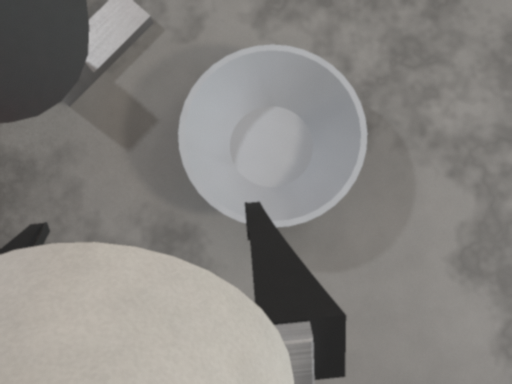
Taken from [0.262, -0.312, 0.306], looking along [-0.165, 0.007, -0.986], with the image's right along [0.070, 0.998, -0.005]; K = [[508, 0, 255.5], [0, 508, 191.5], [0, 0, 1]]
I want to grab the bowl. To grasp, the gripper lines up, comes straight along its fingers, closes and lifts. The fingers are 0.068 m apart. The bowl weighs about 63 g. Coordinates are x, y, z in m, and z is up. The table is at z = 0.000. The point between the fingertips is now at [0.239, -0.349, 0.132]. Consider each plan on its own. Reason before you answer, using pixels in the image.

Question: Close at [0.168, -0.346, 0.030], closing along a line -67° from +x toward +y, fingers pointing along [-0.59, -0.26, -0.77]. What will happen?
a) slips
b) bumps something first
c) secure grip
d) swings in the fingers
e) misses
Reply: Open fingertips: [131, 140] and [239, 86]
Their height above the table: 0.030 m
Way in: clear.
The fingers overlap it by 0.005 m from their tips.
They meet a corner or a slope.
That's too steep for friction to hold.
Answer: a

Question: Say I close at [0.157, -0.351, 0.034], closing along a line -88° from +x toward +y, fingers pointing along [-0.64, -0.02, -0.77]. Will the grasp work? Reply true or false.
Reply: Open fingertips: [114, 98] and [235, 87]
Their height above the table: 0.034 m
Way in: clear.
Between the pads: nothing. They close 0.001 m short of it.
Answer: false
